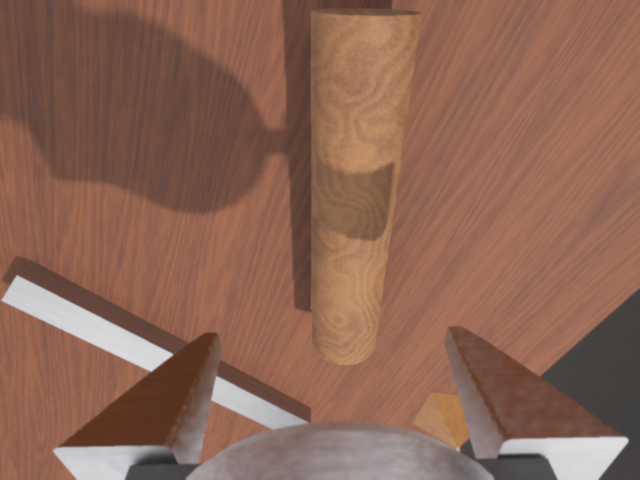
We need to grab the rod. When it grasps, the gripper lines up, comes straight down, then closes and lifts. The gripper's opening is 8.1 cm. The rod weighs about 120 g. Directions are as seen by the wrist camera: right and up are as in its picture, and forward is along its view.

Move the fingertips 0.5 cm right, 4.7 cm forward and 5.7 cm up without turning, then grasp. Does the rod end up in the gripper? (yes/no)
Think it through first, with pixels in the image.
Open fingertips: (255, 197) and (422, 192)
Their height above the table: 1.1 cm
Way in: clear.
The fingers overlap it by 2.8 cm from their tips.
Width at the pads: 3.8 cm
Once gripped, the pads press on it head-on.
Weight: about 120 g
Center of mass: (351, 218), 0.8 cm horizontally from the middle of where it's gripped
The pads can hold that.
Answer: yes

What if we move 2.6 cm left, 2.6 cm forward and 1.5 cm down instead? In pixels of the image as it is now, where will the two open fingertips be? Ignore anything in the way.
(175, 359) and (364, 354)

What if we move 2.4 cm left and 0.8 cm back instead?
(143, 346) and (381, 340)

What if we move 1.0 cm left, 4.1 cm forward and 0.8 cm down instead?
(221, 334) and (393, 330)

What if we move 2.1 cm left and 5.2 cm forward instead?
(205, 313) and (367, 308)

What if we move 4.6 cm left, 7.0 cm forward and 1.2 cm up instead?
(169, 285) and (318, 281)

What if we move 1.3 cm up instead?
(220, 304) and (445, 298)

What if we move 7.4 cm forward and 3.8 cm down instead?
(255, 374) and (401, 370)
